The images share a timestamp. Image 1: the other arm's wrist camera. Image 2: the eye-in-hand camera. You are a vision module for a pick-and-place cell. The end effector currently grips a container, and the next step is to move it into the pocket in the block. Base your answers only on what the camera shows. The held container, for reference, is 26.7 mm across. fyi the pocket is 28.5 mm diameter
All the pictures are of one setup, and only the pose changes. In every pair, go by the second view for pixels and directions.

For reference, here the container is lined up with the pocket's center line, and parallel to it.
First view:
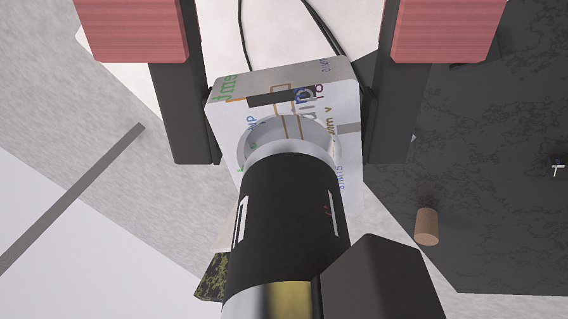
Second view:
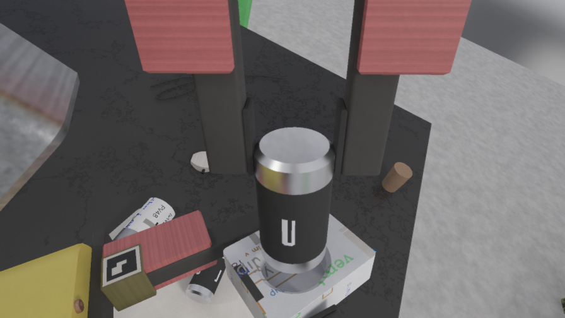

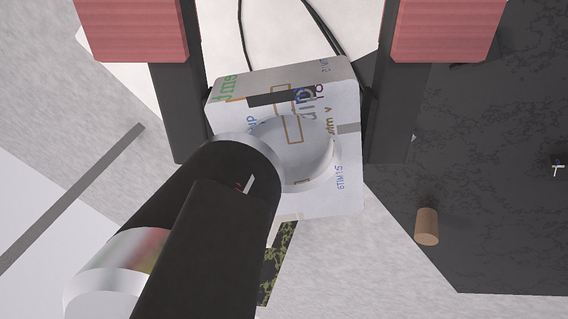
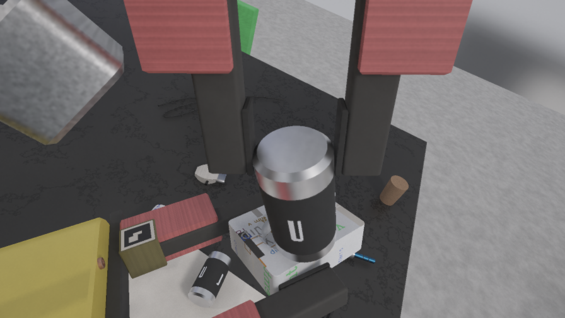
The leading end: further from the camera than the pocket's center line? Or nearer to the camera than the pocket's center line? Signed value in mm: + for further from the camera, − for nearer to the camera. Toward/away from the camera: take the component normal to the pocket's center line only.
-13
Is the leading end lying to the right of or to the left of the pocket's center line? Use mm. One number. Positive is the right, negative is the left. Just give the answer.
7
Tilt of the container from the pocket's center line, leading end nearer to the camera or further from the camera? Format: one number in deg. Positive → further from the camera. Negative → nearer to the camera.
15
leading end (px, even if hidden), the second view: (305, 235)
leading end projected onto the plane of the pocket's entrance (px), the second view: (304, 246)

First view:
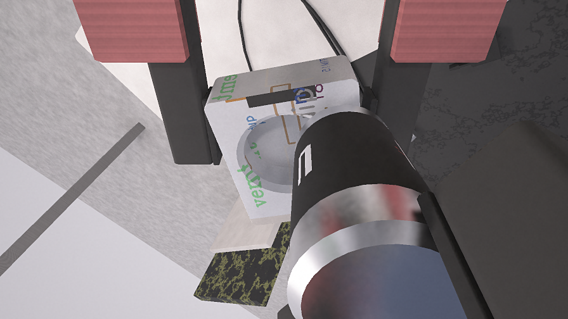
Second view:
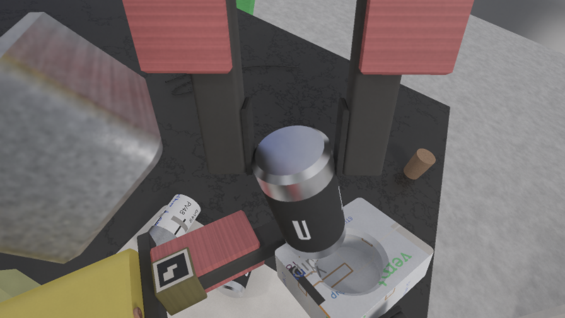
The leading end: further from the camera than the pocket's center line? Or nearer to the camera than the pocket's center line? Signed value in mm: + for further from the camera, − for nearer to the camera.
8
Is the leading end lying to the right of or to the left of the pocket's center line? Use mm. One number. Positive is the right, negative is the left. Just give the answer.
-14
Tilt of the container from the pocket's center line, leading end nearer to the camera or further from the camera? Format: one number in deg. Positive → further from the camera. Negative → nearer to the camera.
10
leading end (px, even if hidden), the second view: (315, 232)
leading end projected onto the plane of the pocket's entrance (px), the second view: (315, 238)

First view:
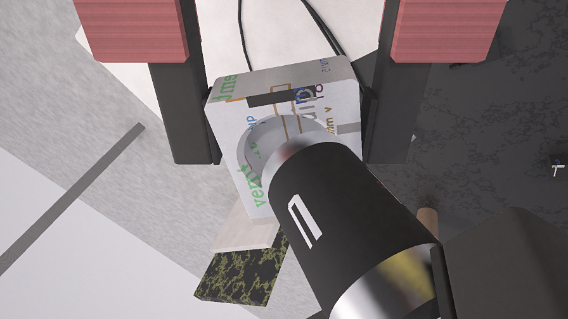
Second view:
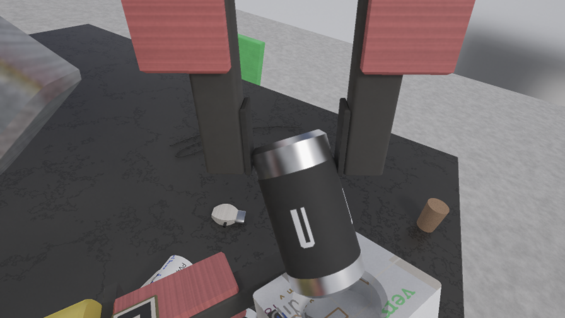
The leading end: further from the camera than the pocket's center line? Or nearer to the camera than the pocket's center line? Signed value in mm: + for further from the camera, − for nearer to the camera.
3
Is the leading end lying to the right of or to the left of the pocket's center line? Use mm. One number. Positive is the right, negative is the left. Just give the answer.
-3
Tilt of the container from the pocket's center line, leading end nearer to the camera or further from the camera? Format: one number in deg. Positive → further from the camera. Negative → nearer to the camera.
-18
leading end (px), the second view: (328, 279)
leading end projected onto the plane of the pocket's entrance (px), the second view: (329, 291)

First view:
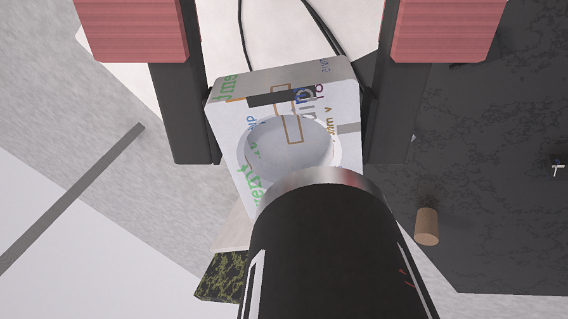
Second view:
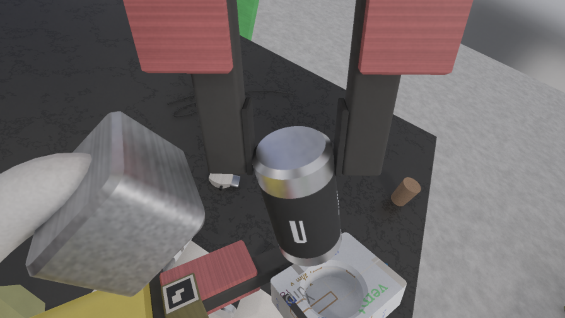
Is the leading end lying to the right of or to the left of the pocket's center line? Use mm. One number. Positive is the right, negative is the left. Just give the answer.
-12
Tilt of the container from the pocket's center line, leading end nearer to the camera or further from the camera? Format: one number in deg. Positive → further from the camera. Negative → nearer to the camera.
8
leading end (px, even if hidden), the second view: (310, 240)
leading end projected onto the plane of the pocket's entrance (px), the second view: (307, 286)

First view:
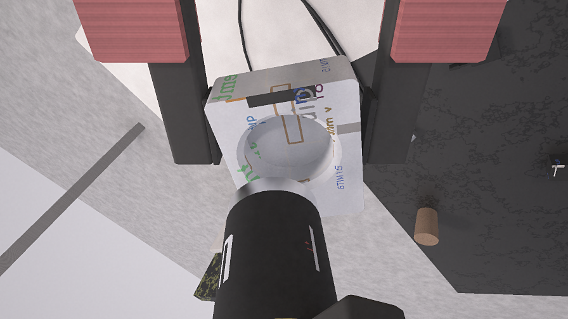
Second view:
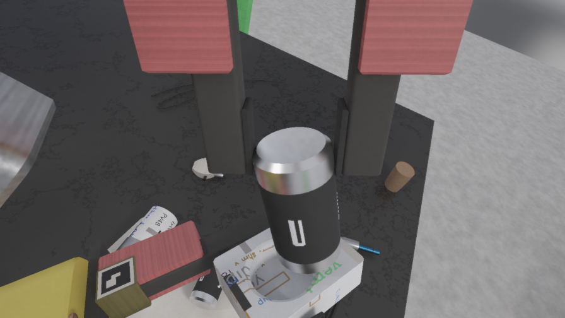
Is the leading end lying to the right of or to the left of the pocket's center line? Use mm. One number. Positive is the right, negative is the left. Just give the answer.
12
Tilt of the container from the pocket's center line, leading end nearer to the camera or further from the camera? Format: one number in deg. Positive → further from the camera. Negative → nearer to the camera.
-1
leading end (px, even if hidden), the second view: (308, 248)
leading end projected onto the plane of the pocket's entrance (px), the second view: (309, 265)
